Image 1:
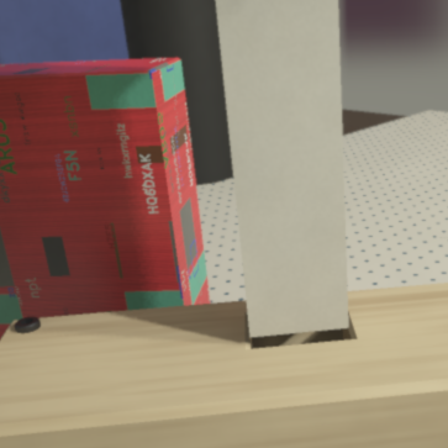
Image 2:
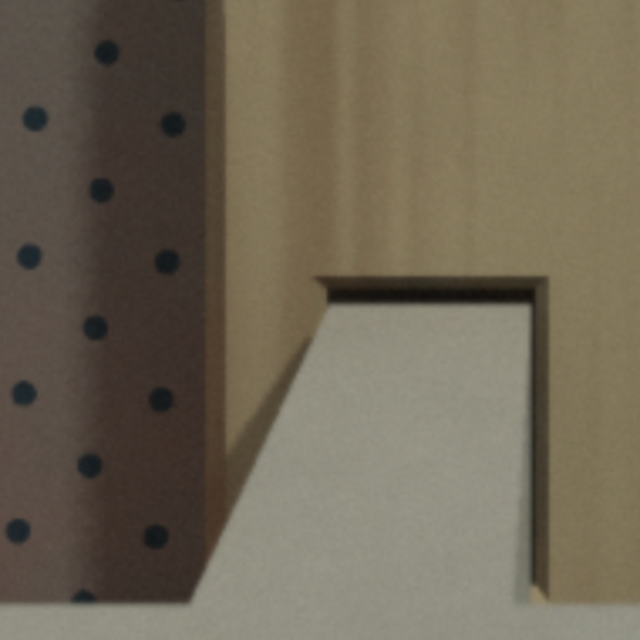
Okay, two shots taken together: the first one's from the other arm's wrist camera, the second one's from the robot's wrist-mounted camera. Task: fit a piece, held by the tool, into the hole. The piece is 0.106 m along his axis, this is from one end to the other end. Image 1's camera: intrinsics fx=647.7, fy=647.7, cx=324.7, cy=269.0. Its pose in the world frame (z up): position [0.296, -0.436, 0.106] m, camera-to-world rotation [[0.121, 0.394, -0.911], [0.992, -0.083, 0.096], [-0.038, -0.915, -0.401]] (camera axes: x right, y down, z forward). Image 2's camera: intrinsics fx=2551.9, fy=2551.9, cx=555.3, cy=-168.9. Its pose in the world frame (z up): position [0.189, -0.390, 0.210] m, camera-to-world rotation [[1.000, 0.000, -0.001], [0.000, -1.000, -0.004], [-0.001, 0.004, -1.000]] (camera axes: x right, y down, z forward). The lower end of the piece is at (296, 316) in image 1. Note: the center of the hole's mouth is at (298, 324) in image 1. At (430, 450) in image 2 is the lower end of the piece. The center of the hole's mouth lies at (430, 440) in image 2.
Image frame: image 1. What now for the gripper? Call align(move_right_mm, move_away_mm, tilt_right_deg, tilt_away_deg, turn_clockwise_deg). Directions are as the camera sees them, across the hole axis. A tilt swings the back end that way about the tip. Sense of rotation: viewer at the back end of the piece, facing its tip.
align(0.2, 0.1, 0, 0, 0)
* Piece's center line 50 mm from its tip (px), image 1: (279, 54)
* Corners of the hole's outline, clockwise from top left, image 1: (249, 313), (342, 305), (352, 337), (250, 346)
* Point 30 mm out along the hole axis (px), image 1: (289, 180)
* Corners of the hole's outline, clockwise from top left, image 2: (325, 290), (535, 290), (535, 590), (325, 589)
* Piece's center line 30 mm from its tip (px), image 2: (401, 593)
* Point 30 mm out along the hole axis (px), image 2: (402, 575)
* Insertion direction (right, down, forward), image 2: [0.00, 0.00, 1.00]
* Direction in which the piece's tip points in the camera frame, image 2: [0.00, -0.01, 1.00]
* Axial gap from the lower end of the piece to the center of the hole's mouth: 2 mm
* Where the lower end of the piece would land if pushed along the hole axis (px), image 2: (431, 443)
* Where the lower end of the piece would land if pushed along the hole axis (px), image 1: (297, 325)
